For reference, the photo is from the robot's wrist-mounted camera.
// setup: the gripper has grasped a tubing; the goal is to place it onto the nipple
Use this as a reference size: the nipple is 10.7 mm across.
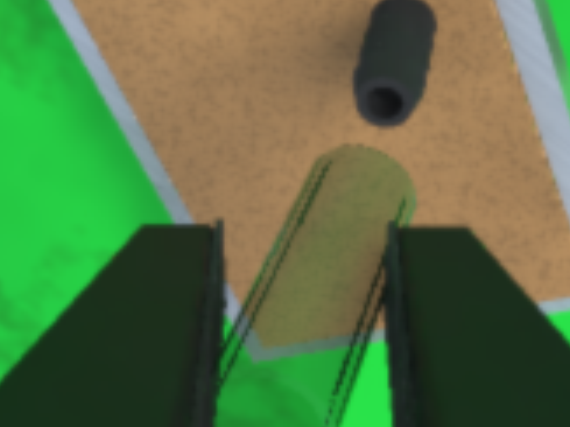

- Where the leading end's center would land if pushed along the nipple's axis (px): (385, 90)
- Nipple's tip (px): (384, 103)
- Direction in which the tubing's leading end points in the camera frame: [0.27, -0.55, 0.79]
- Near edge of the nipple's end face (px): (390, 78)
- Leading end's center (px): (361, 191)
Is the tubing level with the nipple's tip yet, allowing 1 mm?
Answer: No
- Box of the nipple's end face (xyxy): [354, 77, 413, 127]
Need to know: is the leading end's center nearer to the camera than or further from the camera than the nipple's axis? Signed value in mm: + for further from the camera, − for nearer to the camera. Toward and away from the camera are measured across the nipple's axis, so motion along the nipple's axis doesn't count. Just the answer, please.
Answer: -2.1
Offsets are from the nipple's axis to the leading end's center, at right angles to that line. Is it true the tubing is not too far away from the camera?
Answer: Yes
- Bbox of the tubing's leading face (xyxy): [307, 144, 416, 237]
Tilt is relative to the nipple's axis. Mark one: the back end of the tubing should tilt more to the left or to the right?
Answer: right
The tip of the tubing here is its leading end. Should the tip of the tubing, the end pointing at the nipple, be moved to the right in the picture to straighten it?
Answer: No
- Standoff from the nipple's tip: 23.5 mm
